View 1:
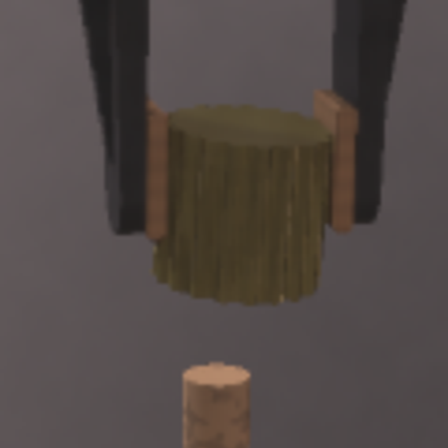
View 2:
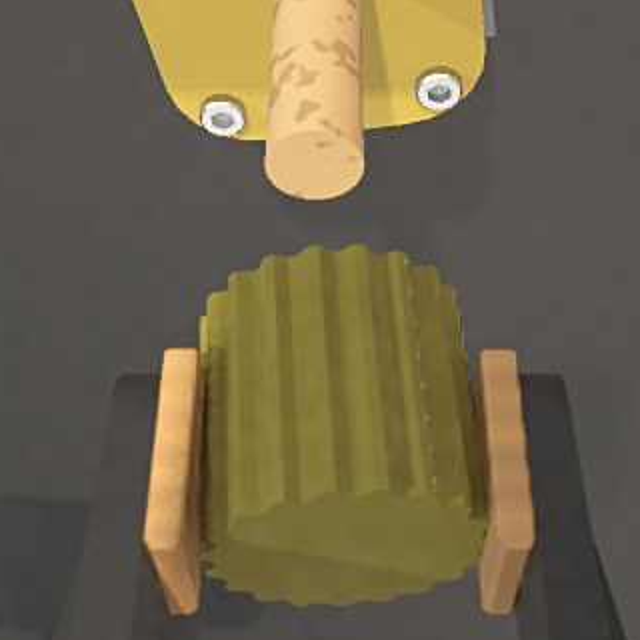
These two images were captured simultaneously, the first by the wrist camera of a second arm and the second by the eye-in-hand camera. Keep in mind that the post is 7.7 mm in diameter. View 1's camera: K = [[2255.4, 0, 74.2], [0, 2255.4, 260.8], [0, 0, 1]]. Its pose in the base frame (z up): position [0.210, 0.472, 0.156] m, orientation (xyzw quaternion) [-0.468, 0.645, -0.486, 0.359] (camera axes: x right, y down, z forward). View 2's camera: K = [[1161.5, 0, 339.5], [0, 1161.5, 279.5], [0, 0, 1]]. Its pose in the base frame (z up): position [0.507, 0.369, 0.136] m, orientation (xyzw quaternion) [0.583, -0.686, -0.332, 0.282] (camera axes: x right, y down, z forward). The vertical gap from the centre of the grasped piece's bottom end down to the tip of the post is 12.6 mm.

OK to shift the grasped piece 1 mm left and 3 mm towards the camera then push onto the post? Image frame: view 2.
Not yet. Swing the grasped piece's back end 4° left and 3° towards the camera, pivoting on its leading end. Then make that move, and guide it straight on.
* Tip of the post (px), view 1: (216, 374)
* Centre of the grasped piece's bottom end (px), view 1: (235, 278)
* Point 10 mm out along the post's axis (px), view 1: (217, 292)
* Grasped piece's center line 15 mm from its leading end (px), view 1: (247, 150)
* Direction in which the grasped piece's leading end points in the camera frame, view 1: [-0.07, 0.95, 0.31]
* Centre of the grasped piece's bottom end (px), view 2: (330, 322)
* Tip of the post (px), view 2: (314, 166)
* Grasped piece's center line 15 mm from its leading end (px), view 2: (345, 511)
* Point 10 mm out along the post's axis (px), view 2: (312, 265)
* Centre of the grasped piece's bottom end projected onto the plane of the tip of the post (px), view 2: (331, 195)
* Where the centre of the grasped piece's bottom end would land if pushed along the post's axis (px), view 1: (234, 383)
